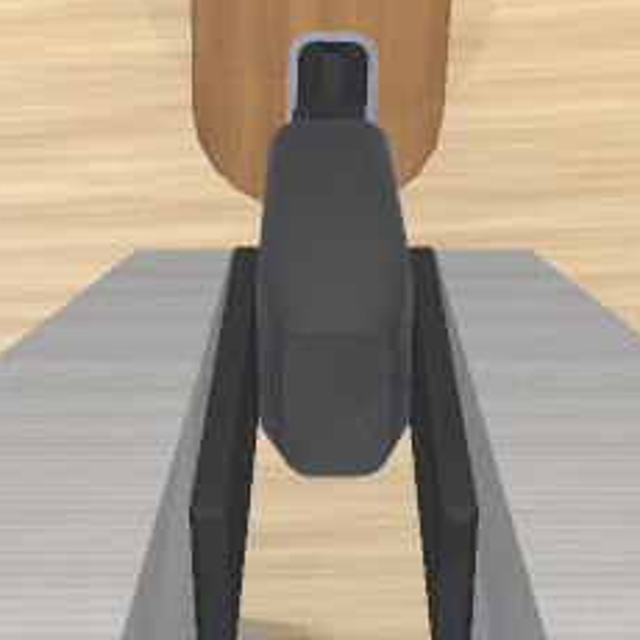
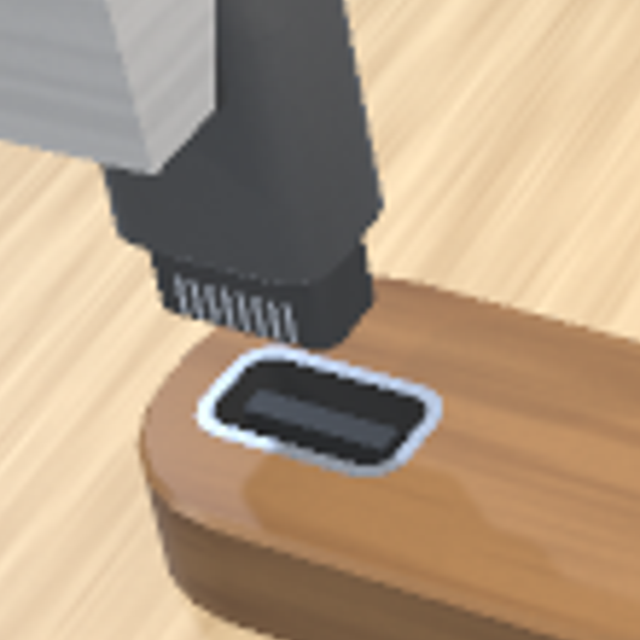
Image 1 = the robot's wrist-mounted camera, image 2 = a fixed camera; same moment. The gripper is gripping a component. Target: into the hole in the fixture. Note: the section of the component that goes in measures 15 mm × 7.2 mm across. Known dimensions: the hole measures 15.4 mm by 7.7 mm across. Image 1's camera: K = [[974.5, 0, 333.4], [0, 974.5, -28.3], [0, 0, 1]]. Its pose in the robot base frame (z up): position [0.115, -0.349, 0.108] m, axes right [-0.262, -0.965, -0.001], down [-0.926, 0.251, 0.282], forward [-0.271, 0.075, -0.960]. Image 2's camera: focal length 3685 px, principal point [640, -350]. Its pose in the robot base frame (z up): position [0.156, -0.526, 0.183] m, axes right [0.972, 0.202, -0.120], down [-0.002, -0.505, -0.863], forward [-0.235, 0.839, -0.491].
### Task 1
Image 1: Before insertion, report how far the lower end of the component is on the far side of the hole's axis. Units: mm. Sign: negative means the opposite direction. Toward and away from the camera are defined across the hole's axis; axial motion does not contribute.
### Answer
2.7
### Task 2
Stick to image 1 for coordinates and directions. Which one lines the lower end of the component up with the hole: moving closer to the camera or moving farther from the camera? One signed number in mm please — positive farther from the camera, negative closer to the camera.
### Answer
-2.7
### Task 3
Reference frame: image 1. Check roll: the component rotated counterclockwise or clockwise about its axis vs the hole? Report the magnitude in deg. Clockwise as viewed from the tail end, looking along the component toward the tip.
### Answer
Counterclockwise, 2 deg
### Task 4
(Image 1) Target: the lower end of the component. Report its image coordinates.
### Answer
[327, 168]
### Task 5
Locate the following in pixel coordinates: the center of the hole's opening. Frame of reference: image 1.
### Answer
[331, 107]
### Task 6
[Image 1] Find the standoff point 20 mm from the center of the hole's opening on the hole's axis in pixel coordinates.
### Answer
[330, 199]
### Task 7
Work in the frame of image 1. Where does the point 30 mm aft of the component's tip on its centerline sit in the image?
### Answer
[335, 358]
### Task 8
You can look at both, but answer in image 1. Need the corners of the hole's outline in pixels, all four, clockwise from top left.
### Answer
[298, 40], [369, 42], [363, 171], [295, 169]
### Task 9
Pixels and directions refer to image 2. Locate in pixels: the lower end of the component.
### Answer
[268, 301]
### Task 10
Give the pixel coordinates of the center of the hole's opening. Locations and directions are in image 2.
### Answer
[319, 410]
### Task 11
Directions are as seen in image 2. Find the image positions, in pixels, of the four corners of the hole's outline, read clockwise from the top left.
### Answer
[259, 351], [438, 402], [381, 472], [200, 418]
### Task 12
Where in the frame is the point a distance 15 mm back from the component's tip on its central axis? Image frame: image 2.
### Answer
[231, 135]
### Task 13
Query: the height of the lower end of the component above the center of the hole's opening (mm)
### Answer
9.0 mm
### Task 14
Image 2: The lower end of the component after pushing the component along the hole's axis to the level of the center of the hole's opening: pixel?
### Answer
[289, 399]
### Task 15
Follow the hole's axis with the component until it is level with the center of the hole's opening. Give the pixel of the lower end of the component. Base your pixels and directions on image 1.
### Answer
[328, 129]
